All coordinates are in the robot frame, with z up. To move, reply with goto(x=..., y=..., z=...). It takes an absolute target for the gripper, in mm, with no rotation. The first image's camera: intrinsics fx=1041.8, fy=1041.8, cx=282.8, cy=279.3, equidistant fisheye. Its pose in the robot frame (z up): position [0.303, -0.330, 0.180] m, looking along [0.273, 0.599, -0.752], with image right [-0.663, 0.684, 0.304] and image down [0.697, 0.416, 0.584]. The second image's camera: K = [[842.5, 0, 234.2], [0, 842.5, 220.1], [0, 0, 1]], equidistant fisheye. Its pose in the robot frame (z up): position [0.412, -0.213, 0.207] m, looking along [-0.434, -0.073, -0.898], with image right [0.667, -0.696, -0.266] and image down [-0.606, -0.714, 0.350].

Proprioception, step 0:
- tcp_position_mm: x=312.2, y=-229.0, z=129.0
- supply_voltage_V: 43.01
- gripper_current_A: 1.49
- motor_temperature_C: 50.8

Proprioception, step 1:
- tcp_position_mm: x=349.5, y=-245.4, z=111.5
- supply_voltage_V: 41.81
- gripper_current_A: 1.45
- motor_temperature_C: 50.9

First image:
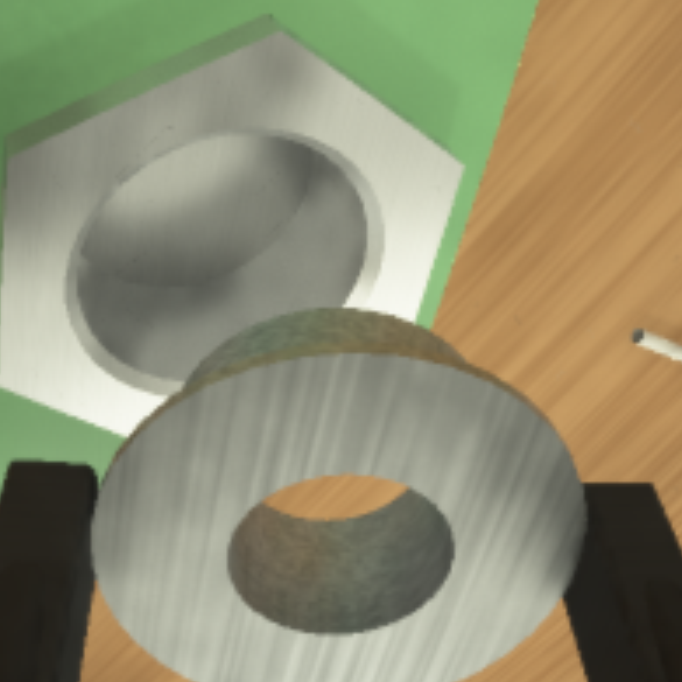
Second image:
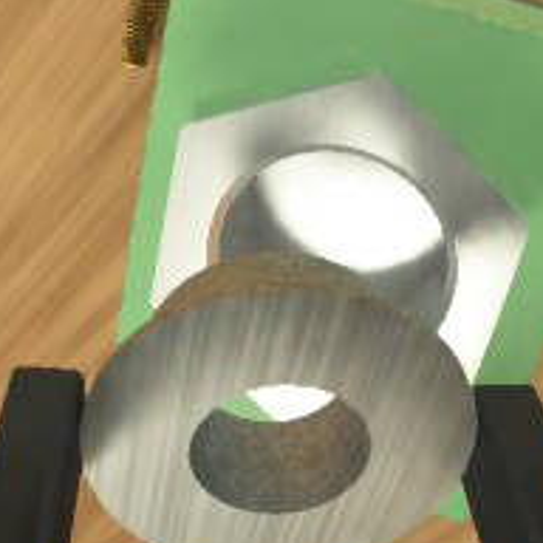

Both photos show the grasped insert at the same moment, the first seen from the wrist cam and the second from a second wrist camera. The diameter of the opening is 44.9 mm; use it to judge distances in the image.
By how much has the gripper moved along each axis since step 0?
x=37.3, y=-16.4, z=-17.5

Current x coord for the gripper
349.5

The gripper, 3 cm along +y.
goto(x=349.5, y=-215.4, z=111.5)

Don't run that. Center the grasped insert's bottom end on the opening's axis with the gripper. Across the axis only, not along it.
goto(x=351.2, y=-247.3, z=111.5)
